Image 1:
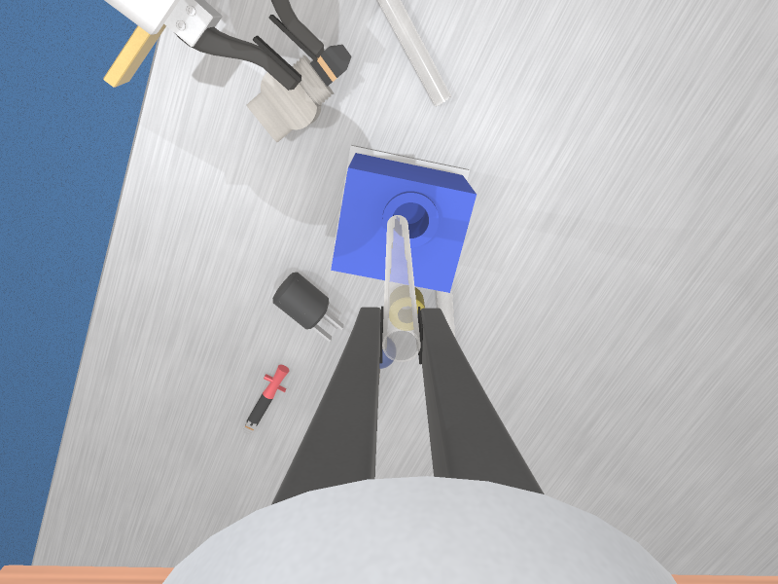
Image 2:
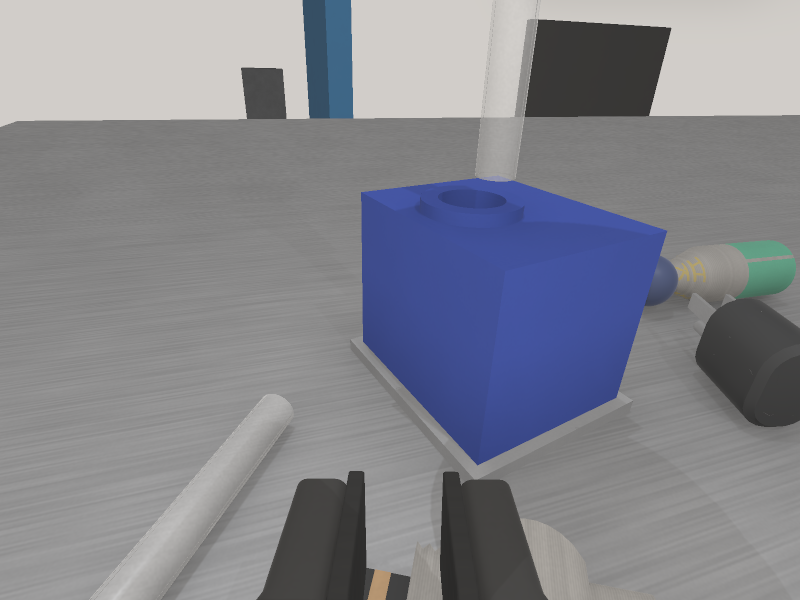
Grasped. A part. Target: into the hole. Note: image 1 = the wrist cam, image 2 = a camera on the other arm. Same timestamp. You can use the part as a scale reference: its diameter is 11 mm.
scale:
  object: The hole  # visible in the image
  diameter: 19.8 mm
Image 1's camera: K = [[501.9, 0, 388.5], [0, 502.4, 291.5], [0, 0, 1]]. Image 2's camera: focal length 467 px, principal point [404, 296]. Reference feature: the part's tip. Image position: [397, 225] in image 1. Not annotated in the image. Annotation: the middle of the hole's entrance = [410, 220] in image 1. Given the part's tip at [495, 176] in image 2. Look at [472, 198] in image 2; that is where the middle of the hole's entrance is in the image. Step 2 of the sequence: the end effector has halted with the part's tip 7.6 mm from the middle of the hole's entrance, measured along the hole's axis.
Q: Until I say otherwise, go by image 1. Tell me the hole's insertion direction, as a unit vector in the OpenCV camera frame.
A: [0.01, -0.39, 0.92]
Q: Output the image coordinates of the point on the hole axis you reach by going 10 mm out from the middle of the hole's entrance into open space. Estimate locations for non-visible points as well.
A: [411, 225]
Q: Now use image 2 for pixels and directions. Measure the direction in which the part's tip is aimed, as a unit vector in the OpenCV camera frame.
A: [-0.03, 0.89, 0.46]
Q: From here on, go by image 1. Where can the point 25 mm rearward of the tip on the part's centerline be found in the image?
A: [398, 239]
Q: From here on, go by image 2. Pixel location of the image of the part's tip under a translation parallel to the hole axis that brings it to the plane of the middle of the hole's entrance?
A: [491, 203]
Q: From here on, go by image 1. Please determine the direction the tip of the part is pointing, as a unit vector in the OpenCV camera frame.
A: [0.01, -0.39, 0.92]
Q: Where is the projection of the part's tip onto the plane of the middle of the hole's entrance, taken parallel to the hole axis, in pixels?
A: [397, 221]
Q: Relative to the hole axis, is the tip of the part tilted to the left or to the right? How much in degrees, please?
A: 0 deg
